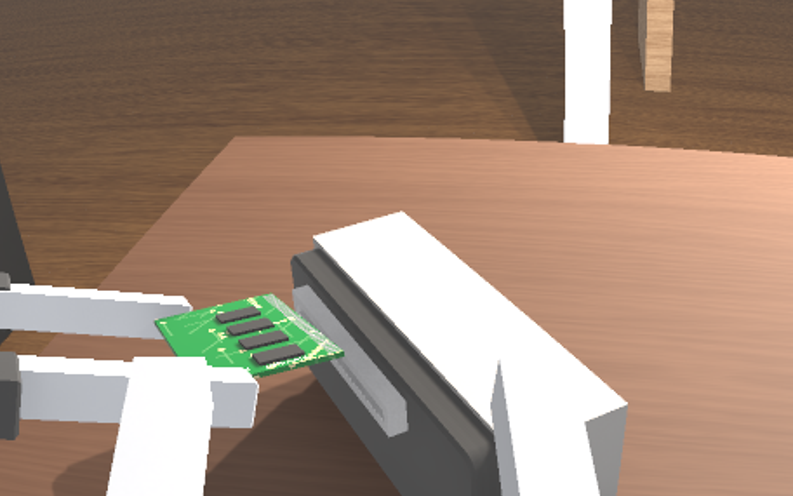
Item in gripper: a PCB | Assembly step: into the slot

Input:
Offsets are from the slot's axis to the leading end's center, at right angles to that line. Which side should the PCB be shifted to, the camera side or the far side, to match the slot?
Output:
The far side, 7.9 mm.

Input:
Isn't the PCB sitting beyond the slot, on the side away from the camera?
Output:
No

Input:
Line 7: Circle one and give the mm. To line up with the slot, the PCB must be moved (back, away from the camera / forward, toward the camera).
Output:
Back, away from the camera, 7.9 mm

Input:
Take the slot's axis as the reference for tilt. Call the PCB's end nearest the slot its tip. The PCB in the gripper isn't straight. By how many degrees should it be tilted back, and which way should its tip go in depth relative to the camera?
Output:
1.7°, tip toward the camera

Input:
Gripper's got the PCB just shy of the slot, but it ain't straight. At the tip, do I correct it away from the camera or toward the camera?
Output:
Toward

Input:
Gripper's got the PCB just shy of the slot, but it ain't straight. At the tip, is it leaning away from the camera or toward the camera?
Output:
Away

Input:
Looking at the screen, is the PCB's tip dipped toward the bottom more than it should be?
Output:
Yes

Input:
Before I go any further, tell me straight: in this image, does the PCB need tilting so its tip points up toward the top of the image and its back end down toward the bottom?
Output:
Yes

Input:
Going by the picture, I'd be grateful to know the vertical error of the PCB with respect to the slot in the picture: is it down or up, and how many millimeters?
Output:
Up, 13.4 mm

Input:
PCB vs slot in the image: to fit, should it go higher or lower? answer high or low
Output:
low

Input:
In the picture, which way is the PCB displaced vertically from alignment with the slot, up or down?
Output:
Up
